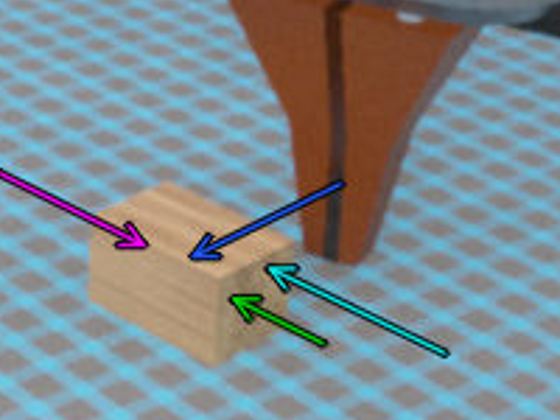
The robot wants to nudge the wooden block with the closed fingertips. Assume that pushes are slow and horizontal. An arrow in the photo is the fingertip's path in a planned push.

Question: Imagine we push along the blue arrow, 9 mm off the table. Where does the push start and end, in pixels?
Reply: From (341, 183) to (193, 256)

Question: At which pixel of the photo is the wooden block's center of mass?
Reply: (189, 271)

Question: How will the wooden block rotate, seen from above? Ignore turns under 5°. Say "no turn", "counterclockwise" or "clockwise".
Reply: counterclockwise
